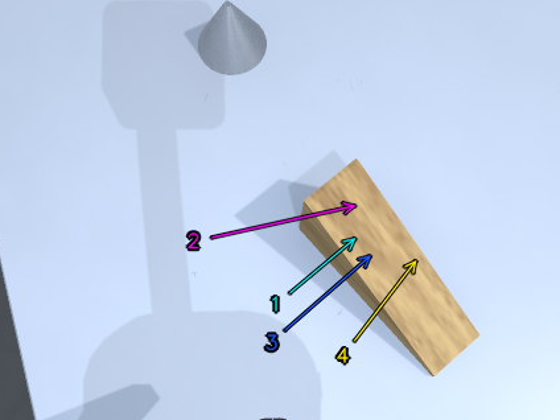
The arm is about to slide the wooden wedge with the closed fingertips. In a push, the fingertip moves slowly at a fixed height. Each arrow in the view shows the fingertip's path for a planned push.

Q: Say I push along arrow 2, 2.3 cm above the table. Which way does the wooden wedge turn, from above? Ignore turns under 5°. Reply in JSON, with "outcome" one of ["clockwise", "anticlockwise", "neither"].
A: {"outcome": "clockwise"}
